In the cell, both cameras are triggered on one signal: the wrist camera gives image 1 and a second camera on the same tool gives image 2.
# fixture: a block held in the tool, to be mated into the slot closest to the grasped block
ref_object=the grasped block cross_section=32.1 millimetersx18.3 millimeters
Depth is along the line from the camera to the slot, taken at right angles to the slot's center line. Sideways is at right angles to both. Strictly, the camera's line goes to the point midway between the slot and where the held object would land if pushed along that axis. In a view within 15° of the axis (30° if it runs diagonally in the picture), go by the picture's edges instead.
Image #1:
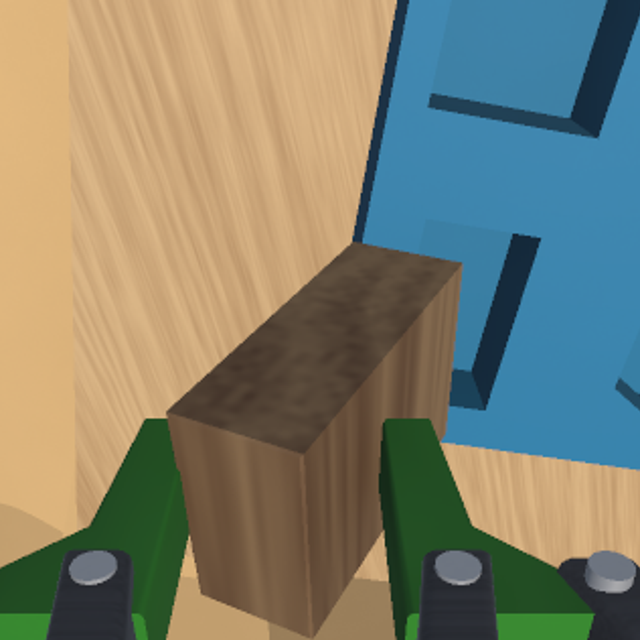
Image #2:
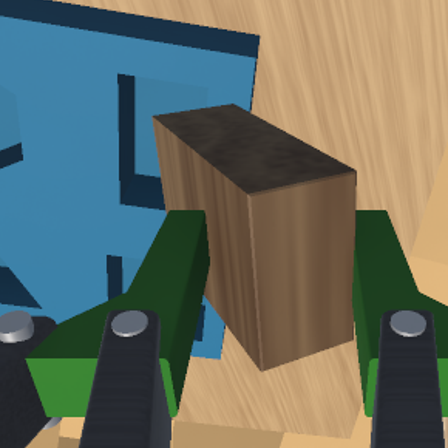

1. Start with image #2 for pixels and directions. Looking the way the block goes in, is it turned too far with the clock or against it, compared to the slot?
Against it

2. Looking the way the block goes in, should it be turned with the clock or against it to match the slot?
With it

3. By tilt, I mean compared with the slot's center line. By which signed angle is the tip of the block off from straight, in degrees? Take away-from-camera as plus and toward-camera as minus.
+19°

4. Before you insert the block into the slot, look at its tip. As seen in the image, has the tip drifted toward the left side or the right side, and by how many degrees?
The left side, 22 degrees

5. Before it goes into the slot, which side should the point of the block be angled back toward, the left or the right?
It should be angled back toward the right.
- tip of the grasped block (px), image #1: (402, 341)
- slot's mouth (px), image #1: (457, 321)
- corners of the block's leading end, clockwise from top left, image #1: (354, 240), (463, 261), (446, 432), (353, 406)
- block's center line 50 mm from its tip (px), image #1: (248, 530)
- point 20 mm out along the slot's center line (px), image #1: (476, 371)
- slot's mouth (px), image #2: (161, 149)
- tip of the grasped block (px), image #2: (201, 179)
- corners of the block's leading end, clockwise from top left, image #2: (151, 115), (233, 103), (243, 234), (171, 252)
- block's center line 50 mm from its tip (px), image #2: (304, 273)
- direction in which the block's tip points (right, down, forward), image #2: [-0.46, -0.42, 0.78]
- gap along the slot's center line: 12.5 mm
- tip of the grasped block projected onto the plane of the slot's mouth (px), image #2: (208, 156)
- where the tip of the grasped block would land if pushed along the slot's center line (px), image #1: (396, 312)
